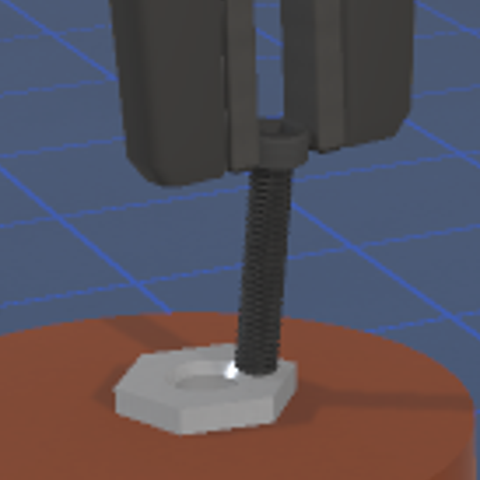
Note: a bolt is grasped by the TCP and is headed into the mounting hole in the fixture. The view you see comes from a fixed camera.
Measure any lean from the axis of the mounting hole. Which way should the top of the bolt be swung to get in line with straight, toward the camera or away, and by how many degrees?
Away from the camera, 3°
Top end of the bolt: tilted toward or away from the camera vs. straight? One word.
toward
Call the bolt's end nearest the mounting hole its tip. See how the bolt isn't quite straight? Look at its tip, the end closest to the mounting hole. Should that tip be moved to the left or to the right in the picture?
Right
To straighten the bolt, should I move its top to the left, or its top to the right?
Top to the left
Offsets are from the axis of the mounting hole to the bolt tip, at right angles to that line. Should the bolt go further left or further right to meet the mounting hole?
left
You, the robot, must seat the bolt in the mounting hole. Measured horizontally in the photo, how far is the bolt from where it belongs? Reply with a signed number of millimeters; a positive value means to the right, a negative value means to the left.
+3.4 mm
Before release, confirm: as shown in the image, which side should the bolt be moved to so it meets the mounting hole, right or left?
Left
